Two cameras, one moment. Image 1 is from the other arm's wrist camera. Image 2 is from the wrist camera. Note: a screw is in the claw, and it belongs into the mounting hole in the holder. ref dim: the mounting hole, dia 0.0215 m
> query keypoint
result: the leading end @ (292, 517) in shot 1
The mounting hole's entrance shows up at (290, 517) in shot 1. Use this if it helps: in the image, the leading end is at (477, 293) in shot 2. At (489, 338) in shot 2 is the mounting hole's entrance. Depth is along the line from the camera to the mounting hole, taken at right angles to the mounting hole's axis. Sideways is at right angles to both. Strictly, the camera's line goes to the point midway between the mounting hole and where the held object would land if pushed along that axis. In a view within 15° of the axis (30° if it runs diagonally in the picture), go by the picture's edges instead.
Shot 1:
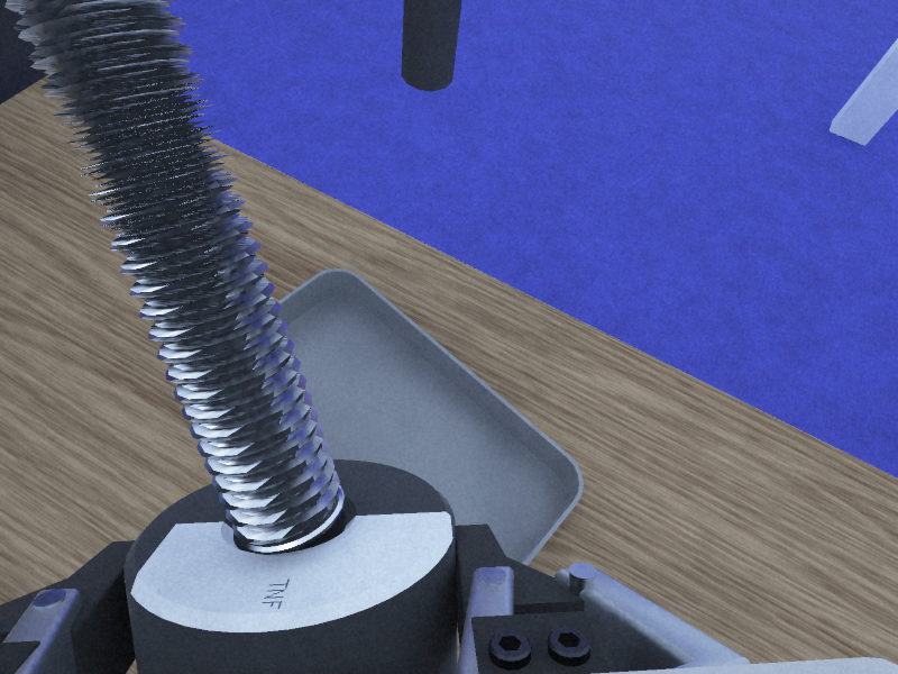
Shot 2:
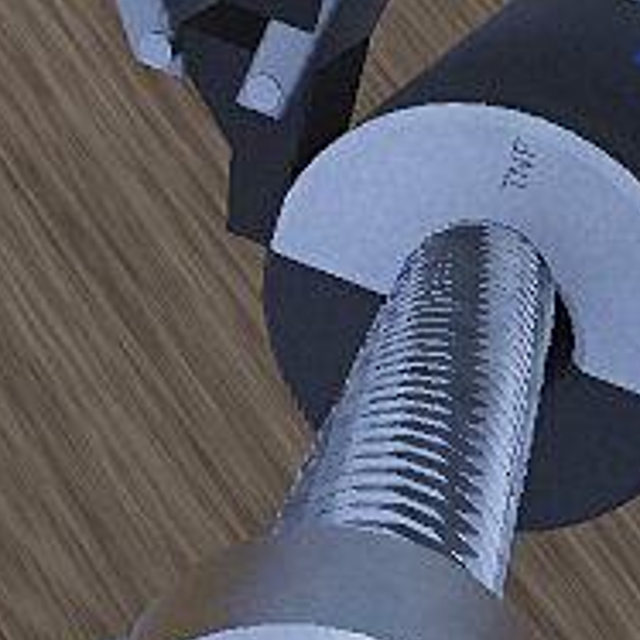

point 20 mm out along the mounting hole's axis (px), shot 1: (282, 420)
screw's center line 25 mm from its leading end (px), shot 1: (247, 398)
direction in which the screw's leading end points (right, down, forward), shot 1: [0.20, 0.90, 0.39]
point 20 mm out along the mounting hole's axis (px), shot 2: (433, 411)
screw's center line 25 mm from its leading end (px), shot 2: (454, 360)
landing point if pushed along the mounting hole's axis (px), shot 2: (488, 279)
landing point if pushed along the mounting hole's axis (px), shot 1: (294, 538)
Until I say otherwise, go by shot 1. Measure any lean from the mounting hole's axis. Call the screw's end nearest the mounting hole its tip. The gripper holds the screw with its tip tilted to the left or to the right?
The tip is tilted to the right.
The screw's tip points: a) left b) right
b
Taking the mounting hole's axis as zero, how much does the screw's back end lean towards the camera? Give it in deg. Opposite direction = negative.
8
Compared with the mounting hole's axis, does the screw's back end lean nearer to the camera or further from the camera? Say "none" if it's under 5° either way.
nearer
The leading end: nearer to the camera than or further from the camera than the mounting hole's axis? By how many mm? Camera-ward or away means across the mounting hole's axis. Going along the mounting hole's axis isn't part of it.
8 mm nearer
